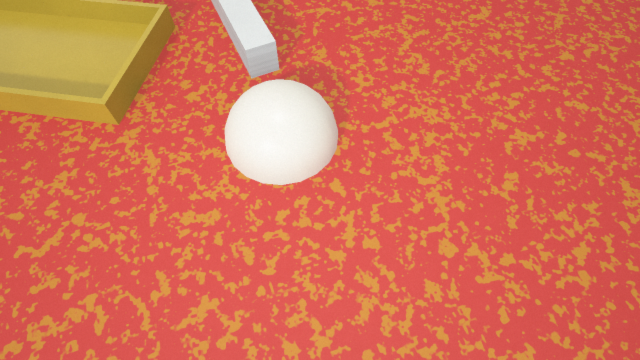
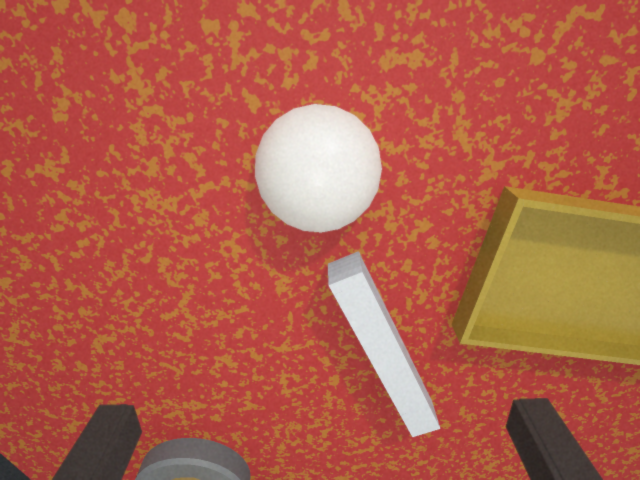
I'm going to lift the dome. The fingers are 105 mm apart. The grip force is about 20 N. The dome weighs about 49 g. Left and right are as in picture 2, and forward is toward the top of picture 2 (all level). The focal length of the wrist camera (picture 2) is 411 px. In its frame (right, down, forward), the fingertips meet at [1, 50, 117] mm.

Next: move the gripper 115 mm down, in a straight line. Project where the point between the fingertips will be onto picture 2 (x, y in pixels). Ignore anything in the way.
[320, 233]

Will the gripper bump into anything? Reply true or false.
false
